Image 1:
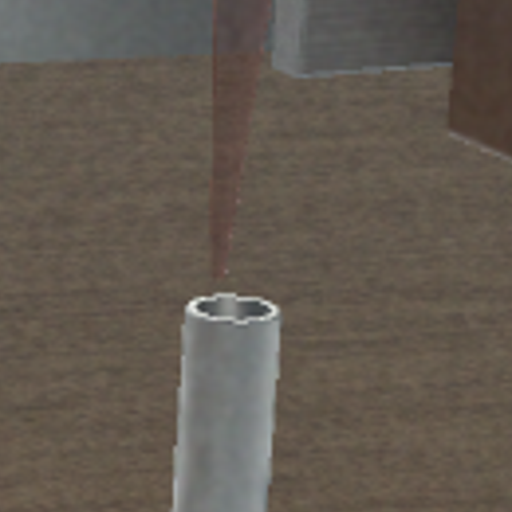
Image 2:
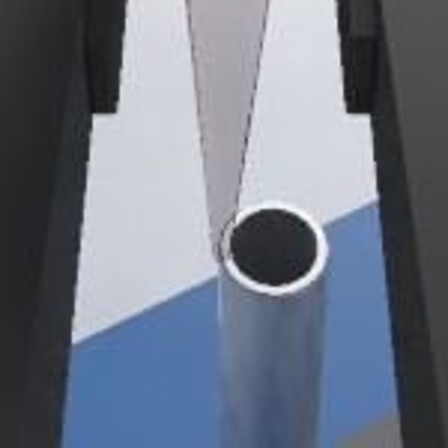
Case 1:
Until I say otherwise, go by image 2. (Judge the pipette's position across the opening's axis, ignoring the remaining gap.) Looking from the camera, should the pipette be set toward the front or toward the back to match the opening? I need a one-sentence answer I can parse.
It should be set toward the back.

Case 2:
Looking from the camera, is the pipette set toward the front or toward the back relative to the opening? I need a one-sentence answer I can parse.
It is set toward the front.

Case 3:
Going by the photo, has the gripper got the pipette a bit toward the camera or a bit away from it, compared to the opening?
A bit toward the camera, 5.8 mm.

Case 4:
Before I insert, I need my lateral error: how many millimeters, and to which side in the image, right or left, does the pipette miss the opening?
5.8 mm, left
